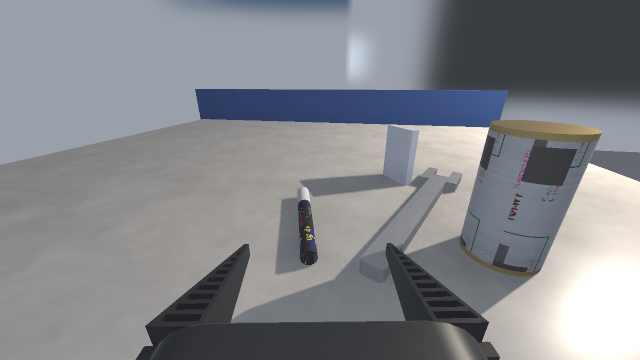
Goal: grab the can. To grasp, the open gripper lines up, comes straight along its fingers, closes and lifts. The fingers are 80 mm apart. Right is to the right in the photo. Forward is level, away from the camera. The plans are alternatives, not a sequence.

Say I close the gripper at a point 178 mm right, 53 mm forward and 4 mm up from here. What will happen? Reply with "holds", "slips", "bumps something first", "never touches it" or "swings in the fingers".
slips

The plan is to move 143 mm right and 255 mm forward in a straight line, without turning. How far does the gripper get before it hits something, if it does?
About 166 mm
